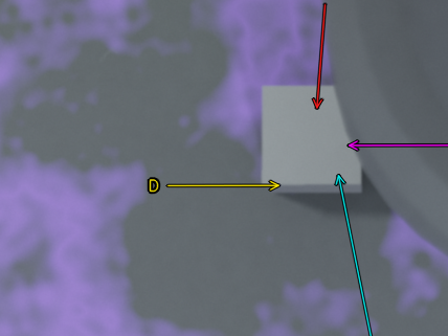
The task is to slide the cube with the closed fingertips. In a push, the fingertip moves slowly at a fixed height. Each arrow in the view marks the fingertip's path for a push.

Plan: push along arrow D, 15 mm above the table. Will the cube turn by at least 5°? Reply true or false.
true

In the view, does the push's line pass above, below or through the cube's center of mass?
Below it

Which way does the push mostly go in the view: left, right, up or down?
right

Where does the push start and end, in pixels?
From (167, 185) to (278, 185)
